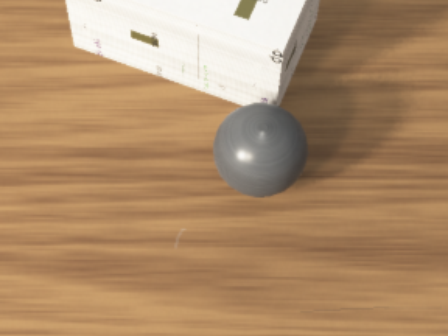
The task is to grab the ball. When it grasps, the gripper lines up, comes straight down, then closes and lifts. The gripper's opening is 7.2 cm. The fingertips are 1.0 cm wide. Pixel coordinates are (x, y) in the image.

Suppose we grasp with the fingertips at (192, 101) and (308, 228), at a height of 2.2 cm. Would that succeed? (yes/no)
yes
